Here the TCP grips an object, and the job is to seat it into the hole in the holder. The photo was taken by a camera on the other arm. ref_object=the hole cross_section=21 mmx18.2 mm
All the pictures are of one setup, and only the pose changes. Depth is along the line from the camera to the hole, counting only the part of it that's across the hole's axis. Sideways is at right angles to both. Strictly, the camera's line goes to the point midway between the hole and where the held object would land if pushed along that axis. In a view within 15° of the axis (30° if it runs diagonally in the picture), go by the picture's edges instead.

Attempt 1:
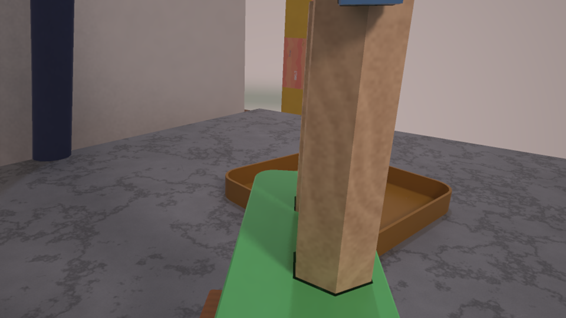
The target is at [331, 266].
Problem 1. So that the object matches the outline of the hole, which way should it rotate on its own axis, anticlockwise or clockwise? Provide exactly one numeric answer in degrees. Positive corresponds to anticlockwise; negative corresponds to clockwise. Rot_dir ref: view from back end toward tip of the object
0

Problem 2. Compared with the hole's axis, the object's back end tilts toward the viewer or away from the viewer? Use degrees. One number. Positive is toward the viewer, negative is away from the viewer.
0

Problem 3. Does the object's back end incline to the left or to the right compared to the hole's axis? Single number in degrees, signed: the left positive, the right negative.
0

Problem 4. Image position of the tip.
[331, 265]

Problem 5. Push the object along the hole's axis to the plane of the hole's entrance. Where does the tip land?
[331, 266]

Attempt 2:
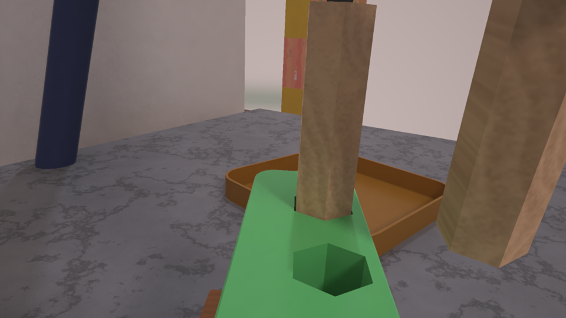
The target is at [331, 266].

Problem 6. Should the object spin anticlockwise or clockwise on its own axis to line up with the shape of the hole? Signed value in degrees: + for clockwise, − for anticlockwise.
0

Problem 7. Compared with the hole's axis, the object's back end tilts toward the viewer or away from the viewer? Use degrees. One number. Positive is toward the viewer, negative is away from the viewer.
9

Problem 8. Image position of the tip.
[479, 237]

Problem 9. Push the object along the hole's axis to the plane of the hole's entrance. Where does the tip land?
[470, 270]

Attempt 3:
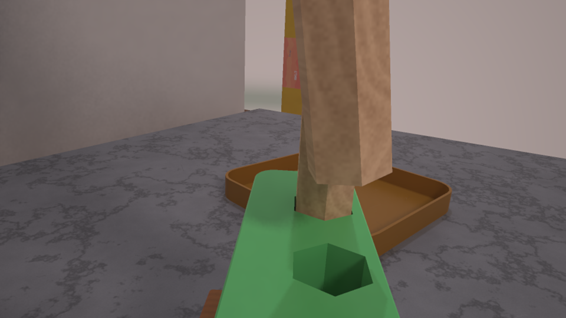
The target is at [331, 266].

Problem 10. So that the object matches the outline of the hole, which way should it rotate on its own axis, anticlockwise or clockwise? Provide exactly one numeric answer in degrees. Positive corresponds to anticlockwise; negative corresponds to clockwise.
-9

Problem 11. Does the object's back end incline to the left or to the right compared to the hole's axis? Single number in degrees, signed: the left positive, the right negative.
9

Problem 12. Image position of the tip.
[348, 170]

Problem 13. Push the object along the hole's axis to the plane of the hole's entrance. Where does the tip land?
[338, 254]

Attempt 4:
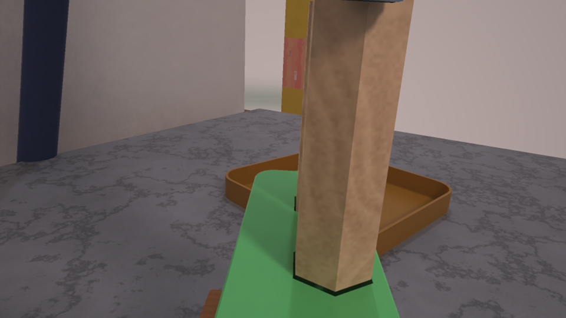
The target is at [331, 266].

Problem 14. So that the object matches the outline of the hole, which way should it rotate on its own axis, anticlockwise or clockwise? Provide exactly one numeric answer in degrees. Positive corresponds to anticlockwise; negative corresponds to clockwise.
0

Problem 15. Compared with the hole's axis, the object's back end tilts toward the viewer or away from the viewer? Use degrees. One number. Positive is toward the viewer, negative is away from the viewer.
0

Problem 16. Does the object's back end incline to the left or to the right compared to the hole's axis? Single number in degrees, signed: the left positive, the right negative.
0

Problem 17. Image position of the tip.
[331, 263]

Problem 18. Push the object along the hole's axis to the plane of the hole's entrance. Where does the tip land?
[331, 266]

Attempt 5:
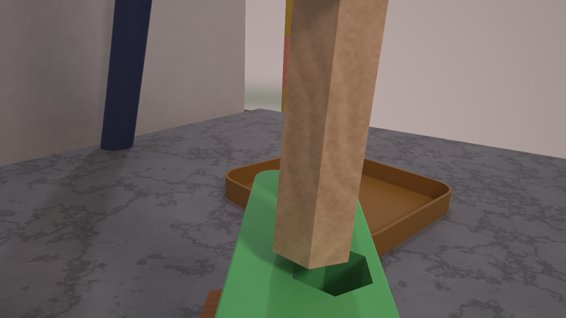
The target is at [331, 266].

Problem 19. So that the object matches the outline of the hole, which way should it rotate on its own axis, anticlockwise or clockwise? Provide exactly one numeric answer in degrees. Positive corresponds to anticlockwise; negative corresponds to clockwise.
6

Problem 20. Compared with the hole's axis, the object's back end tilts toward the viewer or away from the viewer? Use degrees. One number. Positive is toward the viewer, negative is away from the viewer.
-2

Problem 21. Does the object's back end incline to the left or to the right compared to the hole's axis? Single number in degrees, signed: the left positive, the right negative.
-2

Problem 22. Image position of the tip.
[311, 245]

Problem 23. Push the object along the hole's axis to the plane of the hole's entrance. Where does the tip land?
[310, 261]

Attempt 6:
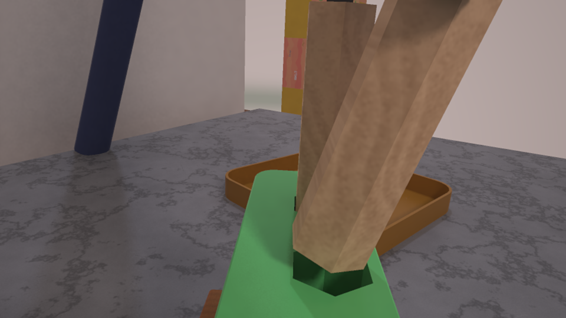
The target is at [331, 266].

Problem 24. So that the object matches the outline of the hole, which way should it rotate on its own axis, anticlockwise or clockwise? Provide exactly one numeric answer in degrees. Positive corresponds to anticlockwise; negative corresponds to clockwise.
-2

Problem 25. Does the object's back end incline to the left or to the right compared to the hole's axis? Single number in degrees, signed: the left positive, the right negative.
-16

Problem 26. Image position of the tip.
[326, 246]

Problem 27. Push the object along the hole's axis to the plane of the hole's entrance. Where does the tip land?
[324, 262]

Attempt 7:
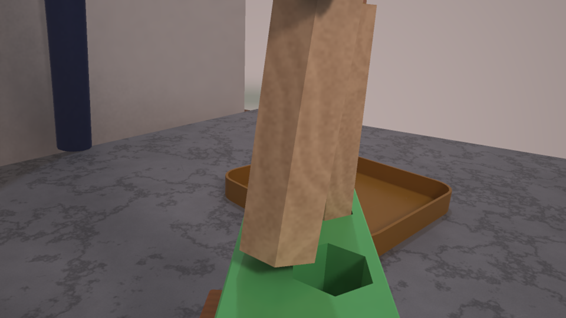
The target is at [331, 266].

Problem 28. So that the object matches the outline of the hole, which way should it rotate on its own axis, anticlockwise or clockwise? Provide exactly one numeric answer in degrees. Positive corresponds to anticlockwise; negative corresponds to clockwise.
3

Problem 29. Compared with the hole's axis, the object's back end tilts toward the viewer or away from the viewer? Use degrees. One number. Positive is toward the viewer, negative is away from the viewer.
-7

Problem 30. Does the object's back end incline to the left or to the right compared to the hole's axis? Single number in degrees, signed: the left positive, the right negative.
-5

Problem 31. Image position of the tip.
[278, 246]

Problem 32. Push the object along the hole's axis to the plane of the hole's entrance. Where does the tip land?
[277, 261]

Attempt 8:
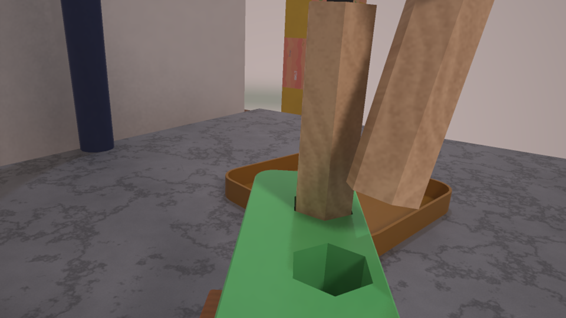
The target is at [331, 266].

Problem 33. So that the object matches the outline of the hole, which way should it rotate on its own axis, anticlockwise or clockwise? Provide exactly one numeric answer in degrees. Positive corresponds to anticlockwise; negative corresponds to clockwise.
0

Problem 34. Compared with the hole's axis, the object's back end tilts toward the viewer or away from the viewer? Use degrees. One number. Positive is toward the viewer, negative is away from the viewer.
-14

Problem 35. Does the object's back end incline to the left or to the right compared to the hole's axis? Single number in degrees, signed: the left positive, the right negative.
-11

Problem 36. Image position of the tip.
[380, 194]

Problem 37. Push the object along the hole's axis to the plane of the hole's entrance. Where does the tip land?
[373, 240]
